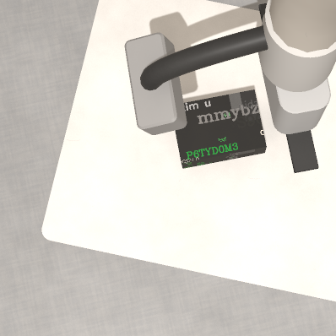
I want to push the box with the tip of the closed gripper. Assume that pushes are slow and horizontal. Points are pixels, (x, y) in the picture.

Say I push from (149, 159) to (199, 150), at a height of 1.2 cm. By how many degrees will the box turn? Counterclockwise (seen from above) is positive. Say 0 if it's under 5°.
6
